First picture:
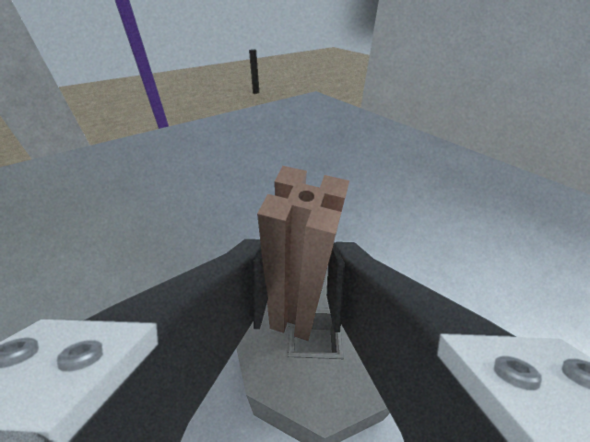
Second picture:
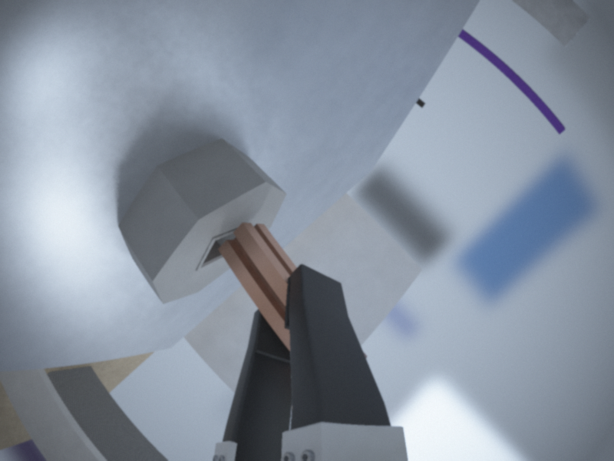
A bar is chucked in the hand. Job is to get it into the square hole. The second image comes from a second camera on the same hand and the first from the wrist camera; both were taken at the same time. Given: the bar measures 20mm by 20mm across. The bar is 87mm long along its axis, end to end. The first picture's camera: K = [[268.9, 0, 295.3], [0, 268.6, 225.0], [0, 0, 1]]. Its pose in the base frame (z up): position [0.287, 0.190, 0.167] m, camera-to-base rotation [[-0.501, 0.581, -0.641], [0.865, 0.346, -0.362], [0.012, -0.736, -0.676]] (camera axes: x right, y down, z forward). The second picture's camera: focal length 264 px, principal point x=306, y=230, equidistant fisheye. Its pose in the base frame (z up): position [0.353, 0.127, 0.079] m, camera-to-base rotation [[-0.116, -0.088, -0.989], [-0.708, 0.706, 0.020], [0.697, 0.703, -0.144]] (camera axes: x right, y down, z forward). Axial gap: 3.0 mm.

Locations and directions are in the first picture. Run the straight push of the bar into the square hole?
Not yet. Tilt the bar's back end 2° left and 8° away from the camera, pivoting on its leading end. Turn it 15° counterclockwise, as seen from its back end. Shift the bar 10.9 mm right and 5.3 mm toward the camera. Then push it straight in.
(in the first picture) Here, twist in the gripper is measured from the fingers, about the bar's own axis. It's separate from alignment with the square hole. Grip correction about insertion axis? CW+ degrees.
-15°
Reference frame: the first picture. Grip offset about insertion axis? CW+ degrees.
+15°
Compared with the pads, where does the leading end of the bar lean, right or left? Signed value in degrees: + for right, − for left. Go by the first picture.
-2
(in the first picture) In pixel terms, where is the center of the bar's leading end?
x=294, y=315
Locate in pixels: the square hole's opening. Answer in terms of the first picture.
x=315, y=330
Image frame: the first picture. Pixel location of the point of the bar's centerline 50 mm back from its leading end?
x=299, y=266
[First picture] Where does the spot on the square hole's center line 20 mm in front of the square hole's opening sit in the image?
x=317, y=309
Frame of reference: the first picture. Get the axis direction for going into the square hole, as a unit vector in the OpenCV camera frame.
[-0.01, 0.74, 0.68]
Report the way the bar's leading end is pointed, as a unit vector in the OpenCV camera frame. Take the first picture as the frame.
[-0.04, 0.63, 0.78]
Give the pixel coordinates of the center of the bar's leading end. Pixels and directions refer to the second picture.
x=241, y=236
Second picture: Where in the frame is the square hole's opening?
x=222, y=248
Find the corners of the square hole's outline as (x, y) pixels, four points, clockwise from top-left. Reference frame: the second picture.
x=216, y=241, x=243, y=230, x=227, y=254, x=202, y=266
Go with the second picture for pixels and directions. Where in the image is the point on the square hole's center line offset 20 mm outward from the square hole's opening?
x=247, y=276
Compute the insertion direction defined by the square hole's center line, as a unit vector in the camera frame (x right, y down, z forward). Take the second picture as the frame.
[-0.70, -0.70, 0.14]
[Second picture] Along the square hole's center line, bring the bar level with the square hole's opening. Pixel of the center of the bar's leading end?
x=238, y=232
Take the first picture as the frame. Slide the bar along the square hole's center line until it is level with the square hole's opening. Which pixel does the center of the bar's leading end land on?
x=294, y=318
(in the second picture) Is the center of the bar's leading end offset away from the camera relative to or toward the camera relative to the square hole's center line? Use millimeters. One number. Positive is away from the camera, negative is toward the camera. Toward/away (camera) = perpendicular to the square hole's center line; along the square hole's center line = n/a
-2.9
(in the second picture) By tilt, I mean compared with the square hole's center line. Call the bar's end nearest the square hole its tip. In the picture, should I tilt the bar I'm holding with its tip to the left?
Yes
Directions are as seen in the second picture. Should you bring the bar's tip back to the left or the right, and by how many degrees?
The left, 7°
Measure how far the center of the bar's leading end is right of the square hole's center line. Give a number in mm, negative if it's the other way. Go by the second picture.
11.7
